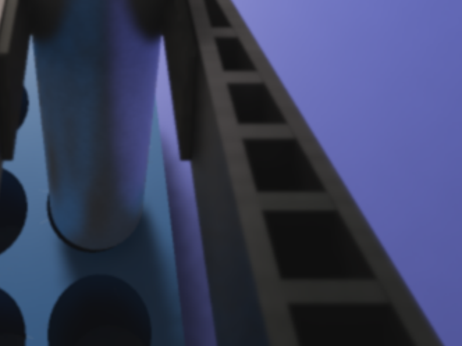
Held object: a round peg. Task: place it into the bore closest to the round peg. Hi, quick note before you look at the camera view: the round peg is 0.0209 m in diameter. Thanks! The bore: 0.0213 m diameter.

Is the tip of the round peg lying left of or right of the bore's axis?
Right
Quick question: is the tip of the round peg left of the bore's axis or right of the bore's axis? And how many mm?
Right, 0.9 mm
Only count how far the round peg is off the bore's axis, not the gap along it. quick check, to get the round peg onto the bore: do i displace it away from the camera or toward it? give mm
away from the camera, 1.0 mm
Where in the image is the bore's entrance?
(93,202)
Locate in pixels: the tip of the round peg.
(96,199)
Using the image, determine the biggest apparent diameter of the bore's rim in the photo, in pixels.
97 px
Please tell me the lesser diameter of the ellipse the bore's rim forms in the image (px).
92 px
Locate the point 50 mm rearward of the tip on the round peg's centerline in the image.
(96,88)
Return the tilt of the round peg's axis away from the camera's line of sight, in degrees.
21°
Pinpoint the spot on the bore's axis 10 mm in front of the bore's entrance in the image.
(89,184)
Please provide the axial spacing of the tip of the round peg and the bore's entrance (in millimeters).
3.8 mm
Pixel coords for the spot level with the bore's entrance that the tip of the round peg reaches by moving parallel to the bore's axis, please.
(97,206)
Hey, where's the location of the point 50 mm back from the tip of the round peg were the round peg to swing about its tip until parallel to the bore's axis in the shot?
(78,89)
